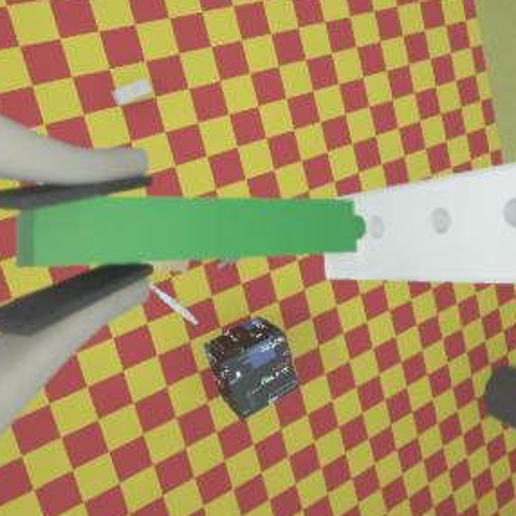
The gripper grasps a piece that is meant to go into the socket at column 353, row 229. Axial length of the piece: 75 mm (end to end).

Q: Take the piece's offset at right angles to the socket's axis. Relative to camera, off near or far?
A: Near

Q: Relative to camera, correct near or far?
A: Far

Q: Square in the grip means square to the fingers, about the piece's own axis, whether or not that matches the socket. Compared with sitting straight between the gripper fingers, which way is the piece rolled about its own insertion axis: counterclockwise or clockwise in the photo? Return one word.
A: counterclockwise

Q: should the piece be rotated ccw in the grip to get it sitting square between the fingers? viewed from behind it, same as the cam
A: no
